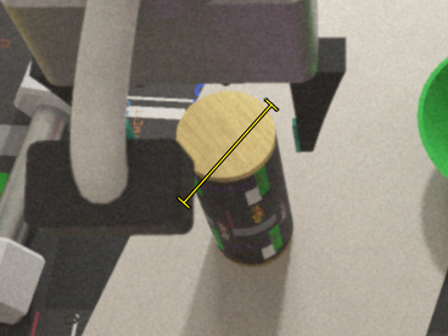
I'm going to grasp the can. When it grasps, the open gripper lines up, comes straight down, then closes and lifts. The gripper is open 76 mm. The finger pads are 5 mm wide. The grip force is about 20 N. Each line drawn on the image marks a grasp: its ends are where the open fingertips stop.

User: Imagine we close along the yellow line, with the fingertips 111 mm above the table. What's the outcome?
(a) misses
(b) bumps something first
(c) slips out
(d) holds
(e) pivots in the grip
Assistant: d
